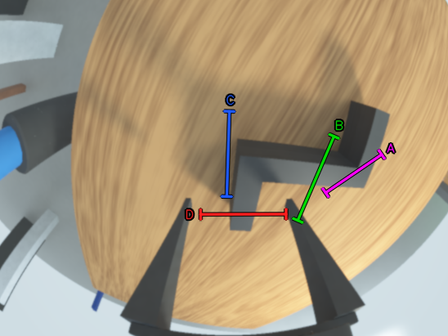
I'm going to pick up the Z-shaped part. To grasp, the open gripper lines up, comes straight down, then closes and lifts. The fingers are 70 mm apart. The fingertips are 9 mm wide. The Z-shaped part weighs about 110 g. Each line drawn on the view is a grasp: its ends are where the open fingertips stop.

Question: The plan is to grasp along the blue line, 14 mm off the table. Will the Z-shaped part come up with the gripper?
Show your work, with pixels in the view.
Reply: Open fingertips: (226, 196) and (229, 111)
Way in: a finger hits the Z-shaped part at (232, 215).
Answer: No.
